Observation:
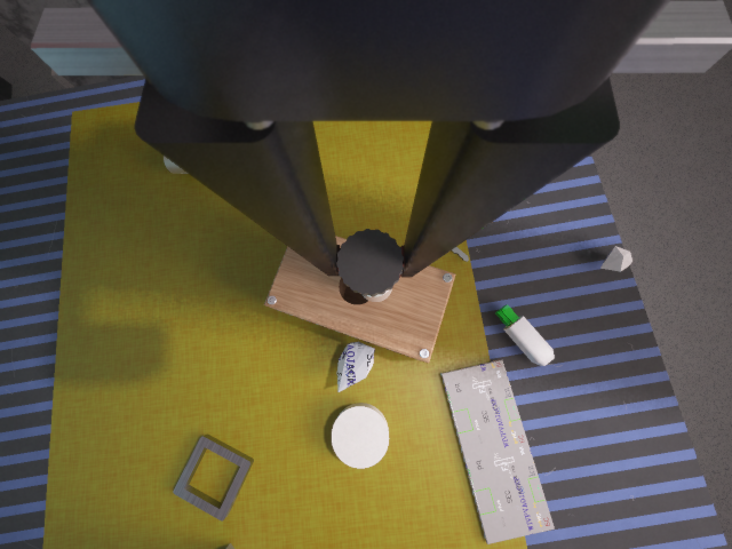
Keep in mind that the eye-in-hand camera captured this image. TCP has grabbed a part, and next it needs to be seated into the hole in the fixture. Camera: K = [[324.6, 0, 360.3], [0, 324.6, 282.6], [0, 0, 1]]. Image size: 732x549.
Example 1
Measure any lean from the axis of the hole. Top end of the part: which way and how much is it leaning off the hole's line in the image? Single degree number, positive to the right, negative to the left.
-2°
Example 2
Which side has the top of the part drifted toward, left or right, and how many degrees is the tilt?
Left, 2°
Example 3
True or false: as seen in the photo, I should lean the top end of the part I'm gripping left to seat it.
False
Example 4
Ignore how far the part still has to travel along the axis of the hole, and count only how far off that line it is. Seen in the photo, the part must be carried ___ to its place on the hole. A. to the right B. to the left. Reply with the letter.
B
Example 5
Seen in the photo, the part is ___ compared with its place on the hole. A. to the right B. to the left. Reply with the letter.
A
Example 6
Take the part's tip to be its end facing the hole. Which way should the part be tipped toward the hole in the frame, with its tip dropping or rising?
dropping
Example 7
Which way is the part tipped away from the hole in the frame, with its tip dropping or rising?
rising
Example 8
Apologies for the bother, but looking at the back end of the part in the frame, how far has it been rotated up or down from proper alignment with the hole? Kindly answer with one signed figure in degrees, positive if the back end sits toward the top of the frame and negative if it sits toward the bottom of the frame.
-4°
